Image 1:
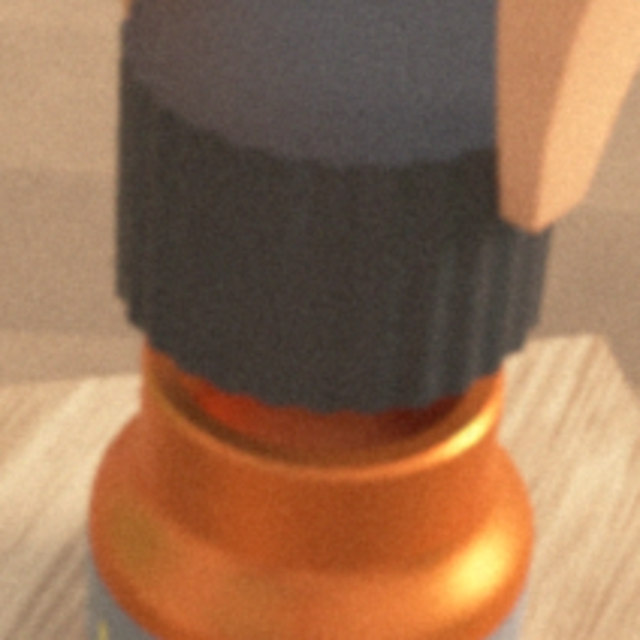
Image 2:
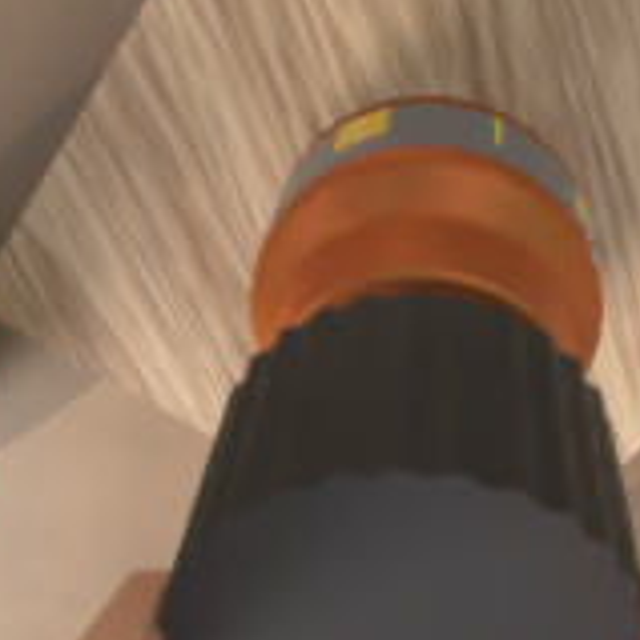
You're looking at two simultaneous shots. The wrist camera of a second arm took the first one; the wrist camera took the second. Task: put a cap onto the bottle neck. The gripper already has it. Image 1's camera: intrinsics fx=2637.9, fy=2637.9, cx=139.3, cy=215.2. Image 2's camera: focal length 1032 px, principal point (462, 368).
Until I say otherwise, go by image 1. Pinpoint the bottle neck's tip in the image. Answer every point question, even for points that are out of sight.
(323, 355)
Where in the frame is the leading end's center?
(327, 279)
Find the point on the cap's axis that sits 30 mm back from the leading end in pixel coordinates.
(346, 44)
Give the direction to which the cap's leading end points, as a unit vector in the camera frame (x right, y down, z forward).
[-0.02, 0.82, 0.57]
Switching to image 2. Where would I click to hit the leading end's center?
(417, 460)
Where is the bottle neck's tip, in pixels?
(421, 410)
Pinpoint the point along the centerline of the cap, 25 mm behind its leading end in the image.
(408, 616)
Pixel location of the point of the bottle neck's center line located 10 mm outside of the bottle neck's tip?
(418, 458)
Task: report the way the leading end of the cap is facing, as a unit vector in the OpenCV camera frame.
[0.00, -0.55, 0.83]
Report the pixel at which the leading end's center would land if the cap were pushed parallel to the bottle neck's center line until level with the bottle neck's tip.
(420, 407)
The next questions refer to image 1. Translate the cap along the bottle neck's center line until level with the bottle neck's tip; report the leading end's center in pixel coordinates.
(321, 357)
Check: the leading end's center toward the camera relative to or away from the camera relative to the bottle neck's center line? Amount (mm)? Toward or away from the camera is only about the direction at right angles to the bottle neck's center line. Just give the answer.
Toward, 0.5 mm
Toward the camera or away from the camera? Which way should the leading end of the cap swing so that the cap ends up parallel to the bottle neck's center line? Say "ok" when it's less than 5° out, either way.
ok
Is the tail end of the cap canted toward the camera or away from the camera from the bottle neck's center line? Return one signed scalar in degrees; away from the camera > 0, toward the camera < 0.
0
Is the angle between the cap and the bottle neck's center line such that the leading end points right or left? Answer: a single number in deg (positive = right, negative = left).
0
